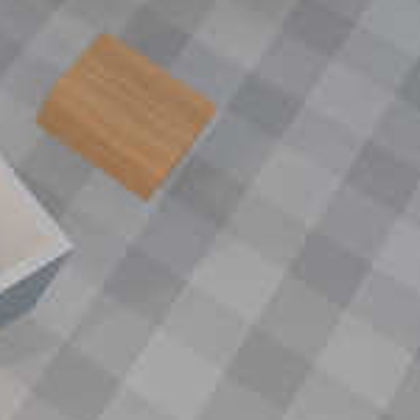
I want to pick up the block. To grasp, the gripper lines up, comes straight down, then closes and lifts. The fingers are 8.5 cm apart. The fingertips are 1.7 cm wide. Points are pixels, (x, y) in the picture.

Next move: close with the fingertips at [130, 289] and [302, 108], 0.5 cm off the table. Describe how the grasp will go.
The fingers miss it, and close on air.
